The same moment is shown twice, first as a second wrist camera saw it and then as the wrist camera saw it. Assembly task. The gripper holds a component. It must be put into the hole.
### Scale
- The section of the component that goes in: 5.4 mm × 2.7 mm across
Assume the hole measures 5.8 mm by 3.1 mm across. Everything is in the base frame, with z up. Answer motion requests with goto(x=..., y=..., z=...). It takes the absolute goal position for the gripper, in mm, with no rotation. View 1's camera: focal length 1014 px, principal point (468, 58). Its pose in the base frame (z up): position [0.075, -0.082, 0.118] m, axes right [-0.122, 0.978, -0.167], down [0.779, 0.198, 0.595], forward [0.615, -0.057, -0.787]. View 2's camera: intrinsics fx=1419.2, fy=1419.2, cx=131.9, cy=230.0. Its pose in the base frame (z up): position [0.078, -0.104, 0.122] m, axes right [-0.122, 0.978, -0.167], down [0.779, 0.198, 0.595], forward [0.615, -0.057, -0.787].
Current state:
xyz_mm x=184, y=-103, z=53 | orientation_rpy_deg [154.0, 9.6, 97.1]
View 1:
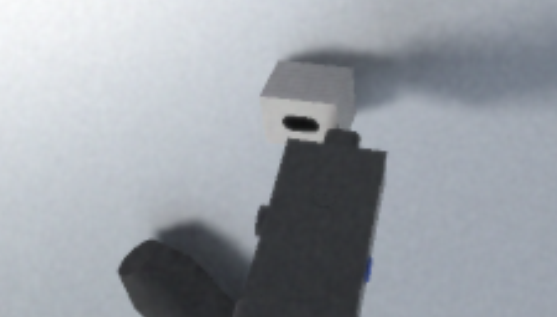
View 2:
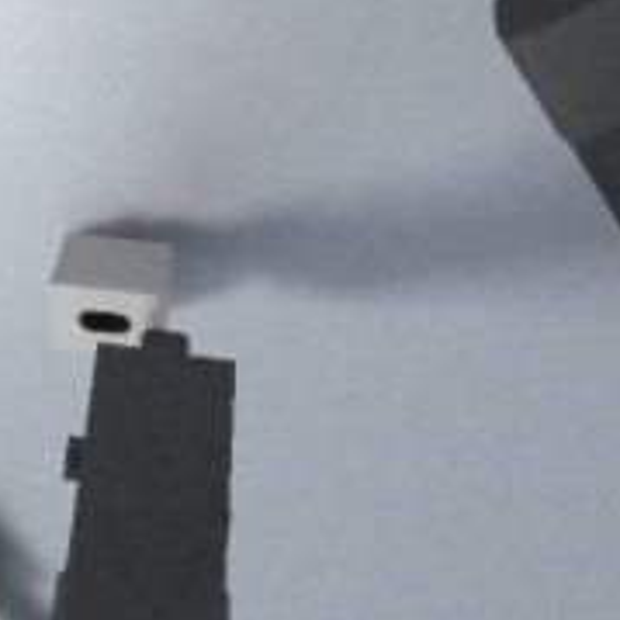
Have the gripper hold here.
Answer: goto(x=184, y=-103, z=53)
